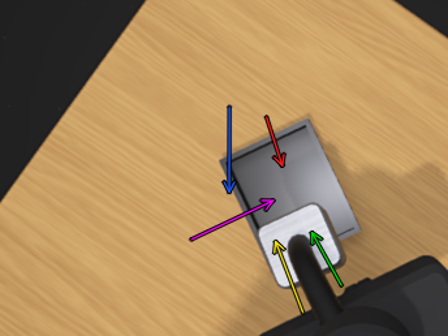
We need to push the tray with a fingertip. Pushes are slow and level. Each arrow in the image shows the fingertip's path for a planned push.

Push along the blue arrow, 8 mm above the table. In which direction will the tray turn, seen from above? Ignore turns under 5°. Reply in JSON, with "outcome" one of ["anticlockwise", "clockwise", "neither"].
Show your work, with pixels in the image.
The push goes from [229, 106] to [229, 192].
In the image, it goes mostly down.
The center of mass is at [291, 195].
The push's line passes left of the center of mass.
Pushing down, left of the center of mass, turns it counterclockwise.
Answer: {"outcome": "anticlockwise"}
